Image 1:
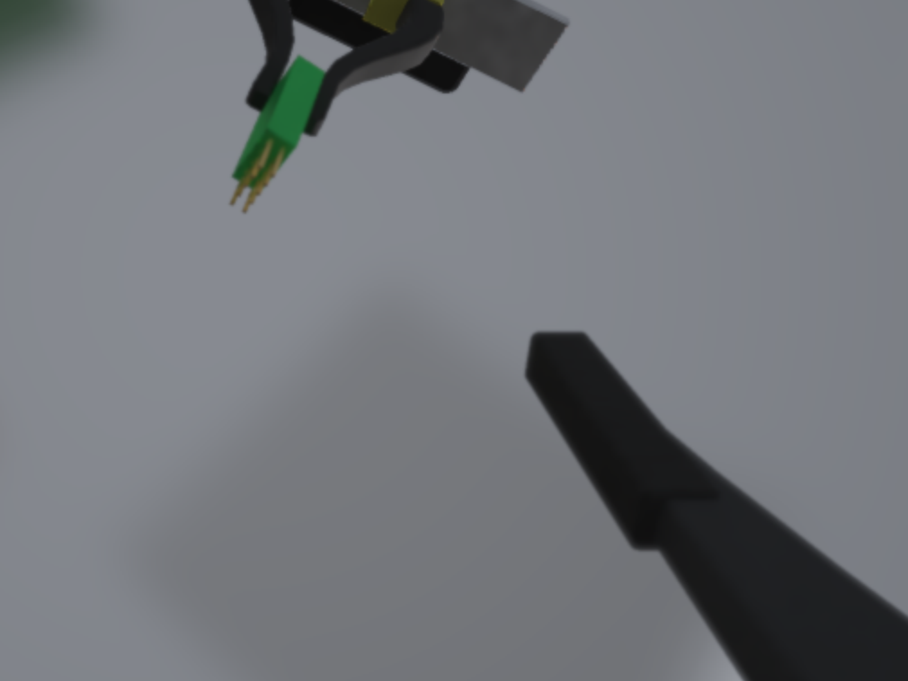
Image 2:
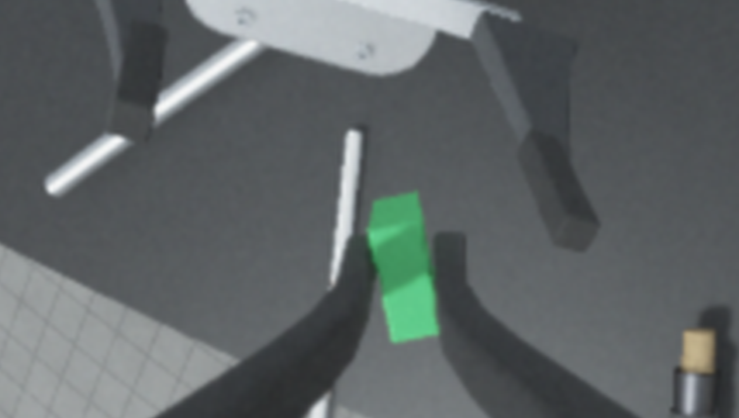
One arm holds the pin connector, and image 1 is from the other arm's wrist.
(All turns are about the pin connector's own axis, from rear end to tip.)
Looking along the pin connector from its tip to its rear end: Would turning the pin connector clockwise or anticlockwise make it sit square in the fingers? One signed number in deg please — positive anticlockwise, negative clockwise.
+9

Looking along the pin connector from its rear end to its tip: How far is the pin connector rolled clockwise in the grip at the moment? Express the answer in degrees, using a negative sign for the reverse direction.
-9

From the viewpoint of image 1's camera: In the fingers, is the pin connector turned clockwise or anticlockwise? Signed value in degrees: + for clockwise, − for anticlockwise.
+9

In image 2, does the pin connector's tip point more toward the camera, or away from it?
Away
